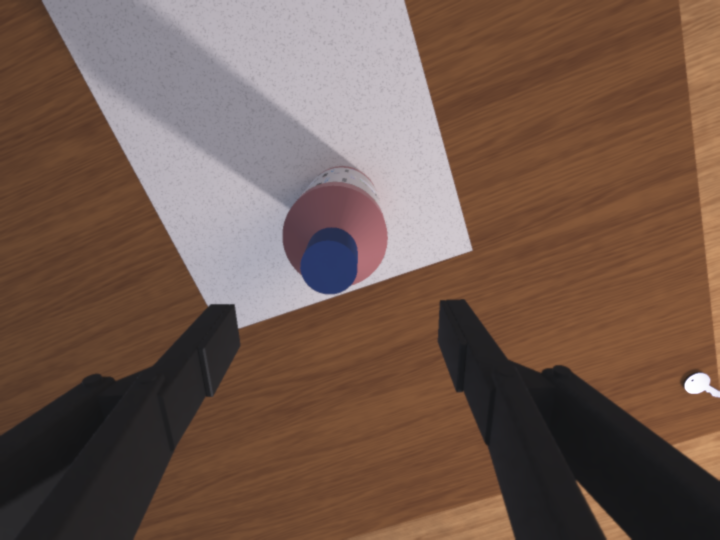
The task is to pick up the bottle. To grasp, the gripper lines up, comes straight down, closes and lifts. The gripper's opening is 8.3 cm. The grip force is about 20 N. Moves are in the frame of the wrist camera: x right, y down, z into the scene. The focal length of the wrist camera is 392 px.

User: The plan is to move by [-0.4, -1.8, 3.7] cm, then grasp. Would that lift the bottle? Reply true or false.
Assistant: true

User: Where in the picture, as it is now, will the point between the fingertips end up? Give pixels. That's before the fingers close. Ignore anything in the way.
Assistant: [334, 277]

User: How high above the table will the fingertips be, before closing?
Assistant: 17.0 cm
